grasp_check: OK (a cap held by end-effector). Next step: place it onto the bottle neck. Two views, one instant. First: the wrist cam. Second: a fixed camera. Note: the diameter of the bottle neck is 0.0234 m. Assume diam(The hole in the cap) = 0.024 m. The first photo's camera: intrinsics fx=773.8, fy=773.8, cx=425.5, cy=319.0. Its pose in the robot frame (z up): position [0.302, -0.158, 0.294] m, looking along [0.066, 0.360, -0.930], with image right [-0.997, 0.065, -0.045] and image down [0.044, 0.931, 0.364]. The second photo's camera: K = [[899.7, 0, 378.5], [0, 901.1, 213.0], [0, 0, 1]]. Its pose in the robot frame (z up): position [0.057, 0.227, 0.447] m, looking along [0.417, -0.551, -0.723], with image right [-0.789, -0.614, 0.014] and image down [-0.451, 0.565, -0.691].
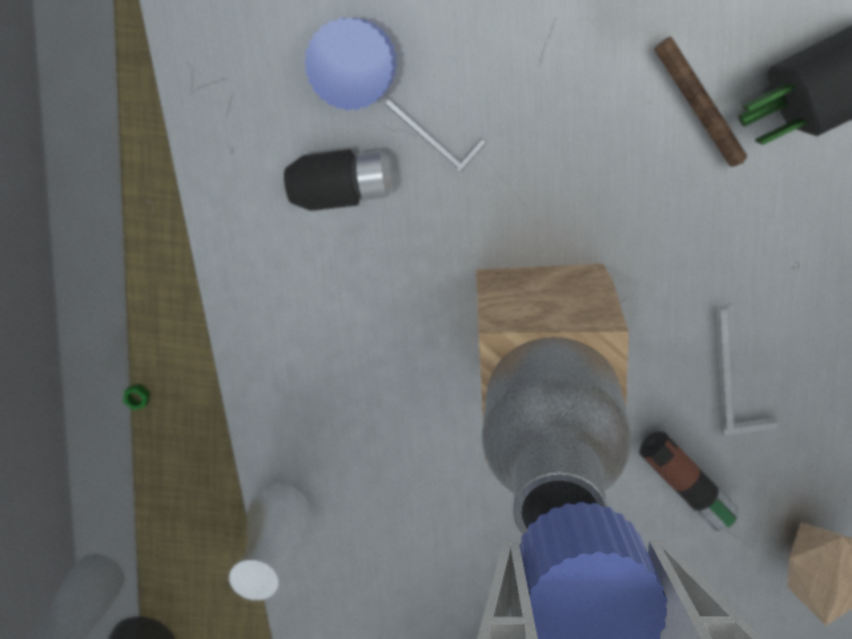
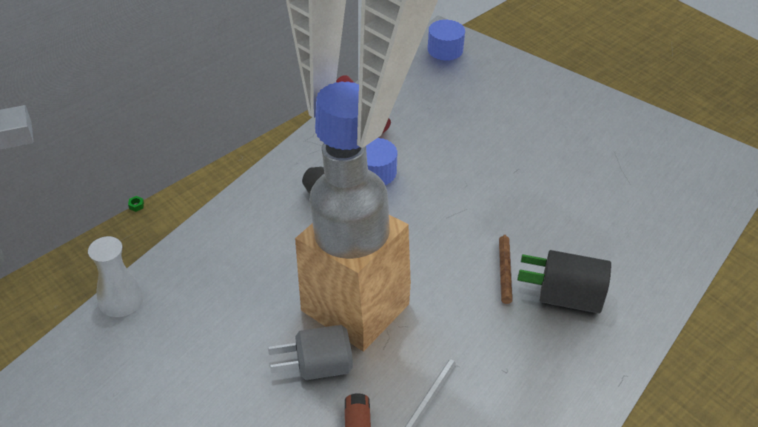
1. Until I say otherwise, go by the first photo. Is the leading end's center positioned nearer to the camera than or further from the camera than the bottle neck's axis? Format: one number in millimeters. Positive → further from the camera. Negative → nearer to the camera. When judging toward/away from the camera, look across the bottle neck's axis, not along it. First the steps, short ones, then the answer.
The first photo: leading end at (579, 559), bottle neck at (560, 513)
The second photo: leading end at (344, 130), bottle neck at (343, 146)
Let g be the gap along the axis, d the offset away from the first photo's camera, and s the offset to the right in the first photo
s ≈ 3.8 mm
In the first photo it looks 10.5 mm out along the axis: 0.58 g + 0.82 d - 0.01 s = 10.5
In the second photo it looks 8.0 mm out along the axis: 0.78 g - 0.49 d - 0.4 s = 8.0
Solving: g = 14.0 mm, d = 2.9 mm
Answer: +2.9
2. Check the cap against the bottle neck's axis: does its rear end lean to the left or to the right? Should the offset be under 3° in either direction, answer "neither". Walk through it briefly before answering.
Leading end at (579, 559)
10 mm back along its center line: (587, 585)
If it were straight, that would be at (582, 588)
The difference has a component of 5.4 px to the right
At about 4.61 px/mm, that's 5.4 / 4.61 = 1.2 mm
Its rear end leans asin(1.2 / 10) = 7° that way, so its leading end points to the left
Answer: Right
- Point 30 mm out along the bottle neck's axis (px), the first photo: (565, 597)
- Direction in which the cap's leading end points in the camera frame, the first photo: [0.02, -0.29, 0.96]
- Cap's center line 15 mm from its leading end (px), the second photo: (346, 107)
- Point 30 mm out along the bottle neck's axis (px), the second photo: (339, 100)
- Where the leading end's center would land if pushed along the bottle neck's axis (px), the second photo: (346, 152)
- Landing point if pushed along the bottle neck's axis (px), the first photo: (576, 522)
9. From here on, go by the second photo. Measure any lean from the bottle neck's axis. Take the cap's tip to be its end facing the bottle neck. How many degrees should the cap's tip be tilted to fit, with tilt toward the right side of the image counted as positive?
8°
